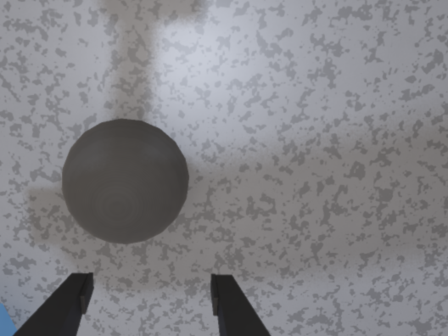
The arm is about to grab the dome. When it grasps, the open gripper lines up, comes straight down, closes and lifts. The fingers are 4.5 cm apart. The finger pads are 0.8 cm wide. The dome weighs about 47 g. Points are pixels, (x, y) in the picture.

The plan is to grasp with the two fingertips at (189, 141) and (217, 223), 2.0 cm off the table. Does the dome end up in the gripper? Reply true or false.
false
